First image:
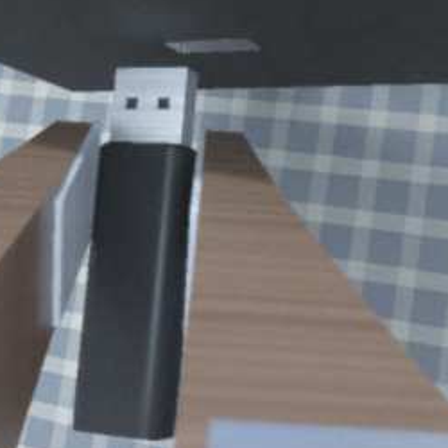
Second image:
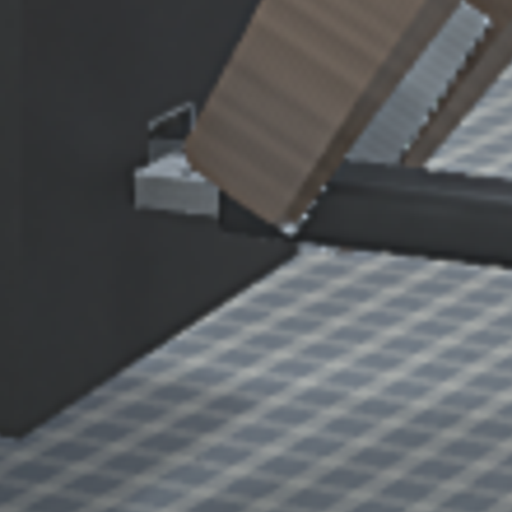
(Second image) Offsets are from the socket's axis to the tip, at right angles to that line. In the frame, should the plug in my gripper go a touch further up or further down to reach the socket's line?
up

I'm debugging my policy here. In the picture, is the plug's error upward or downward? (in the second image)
Downward

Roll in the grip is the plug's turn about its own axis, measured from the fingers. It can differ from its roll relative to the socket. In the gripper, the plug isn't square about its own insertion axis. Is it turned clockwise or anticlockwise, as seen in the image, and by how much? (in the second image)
anticlockwise, 22°

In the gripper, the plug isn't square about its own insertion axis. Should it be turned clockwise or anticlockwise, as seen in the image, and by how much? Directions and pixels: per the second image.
clockwise, 22°

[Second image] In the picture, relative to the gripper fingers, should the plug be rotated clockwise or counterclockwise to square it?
It should be rotated clockwise.

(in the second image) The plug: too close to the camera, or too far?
Too close

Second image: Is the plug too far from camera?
No
